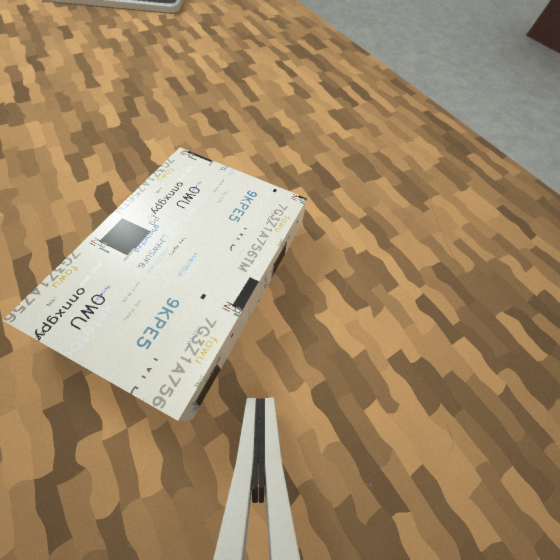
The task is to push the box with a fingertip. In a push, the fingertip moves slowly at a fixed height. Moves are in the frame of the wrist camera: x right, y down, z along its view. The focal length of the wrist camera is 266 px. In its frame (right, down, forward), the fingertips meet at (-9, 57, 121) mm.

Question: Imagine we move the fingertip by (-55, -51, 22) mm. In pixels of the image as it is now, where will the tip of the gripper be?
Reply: (161, 290)

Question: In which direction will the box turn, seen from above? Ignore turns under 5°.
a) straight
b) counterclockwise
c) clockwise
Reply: c
